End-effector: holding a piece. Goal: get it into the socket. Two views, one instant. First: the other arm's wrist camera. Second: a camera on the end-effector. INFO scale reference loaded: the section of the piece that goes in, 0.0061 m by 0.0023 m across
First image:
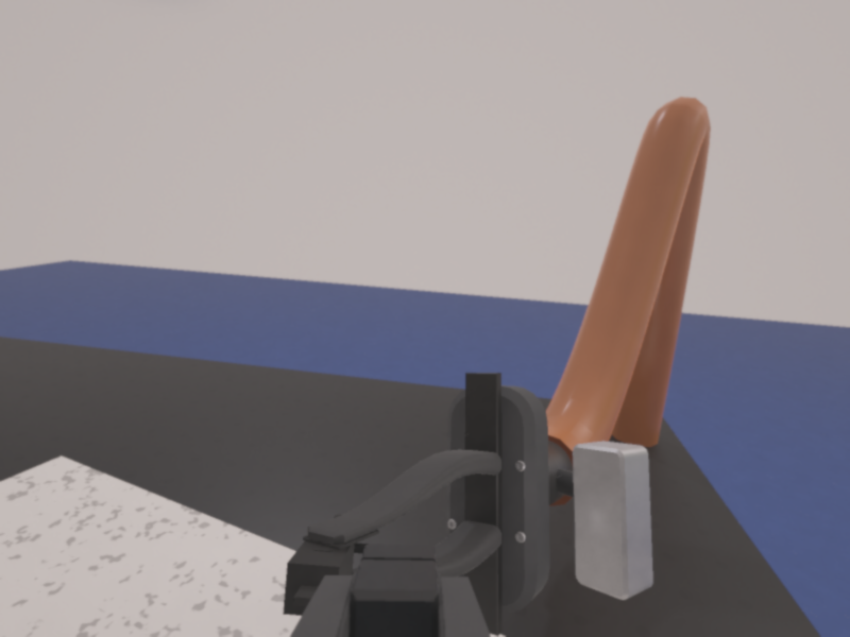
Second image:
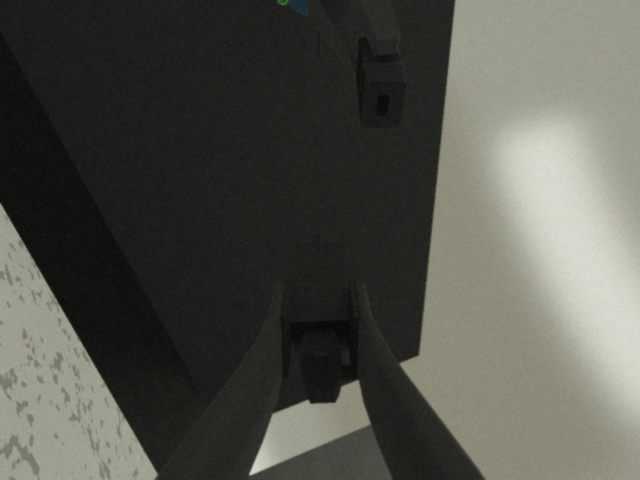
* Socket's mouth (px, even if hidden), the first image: (399, 572)
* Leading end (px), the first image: (304, 602)
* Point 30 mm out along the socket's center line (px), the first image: (403, 529)
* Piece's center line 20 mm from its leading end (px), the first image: (322, 571)
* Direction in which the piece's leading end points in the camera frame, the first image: [-0.04, -0.10, -0.99]
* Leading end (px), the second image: (317, 241)
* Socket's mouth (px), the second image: (382, 105)
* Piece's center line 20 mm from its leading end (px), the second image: (319, 300)
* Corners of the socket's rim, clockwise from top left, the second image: (378, 95), (389, 94), (386, 115), (375, 115)
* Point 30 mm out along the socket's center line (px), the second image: (393, 182)
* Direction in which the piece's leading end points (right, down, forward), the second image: [-0.03, -0.76, 0.65]
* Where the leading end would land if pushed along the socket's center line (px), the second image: (317, 173)
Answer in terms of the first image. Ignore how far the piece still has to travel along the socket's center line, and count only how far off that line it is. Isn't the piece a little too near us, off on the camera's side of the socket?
No
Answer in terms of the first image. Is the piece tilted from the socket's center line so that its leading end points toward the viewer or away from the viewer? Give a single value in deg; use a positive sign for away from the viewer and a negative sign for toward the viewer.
+2
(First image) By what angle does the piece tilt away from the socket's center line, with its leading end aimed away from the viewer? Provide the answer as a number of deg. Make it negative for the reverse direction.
+2
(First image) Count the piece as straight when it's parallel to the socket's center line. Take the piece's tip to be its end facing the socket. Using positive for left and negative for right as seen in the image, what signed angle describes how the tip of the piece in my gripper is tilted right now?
3°
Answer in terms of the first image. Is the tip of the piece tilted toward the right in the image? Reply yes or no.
no
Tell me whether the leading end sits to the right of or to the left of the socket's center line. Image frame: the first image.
Left
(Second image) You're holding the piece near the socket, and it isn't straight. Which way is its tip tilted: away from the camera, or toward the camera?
away
